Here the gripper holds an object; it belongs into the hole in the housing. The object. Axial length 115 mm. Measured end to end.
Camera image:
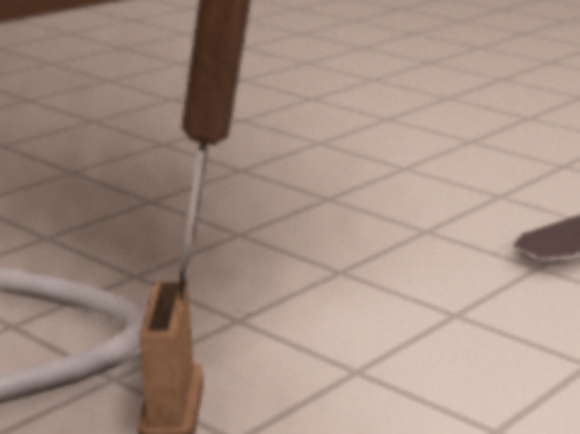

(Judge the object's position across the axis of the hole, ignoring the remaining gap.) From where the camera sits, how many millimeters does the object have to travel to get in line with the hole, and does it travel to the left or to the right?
4 mm, to the left
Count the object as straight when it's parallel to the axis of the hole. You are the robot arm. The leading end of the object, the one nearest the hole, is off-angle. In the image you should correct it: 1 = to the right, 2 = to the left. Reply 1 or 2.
1
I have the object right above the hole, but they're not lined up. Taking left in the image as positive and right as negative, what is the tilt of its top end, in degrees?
-11°
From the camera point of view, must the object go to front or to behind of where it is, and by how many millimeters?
To front, 8 mm
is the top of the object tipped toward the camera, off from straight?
yes
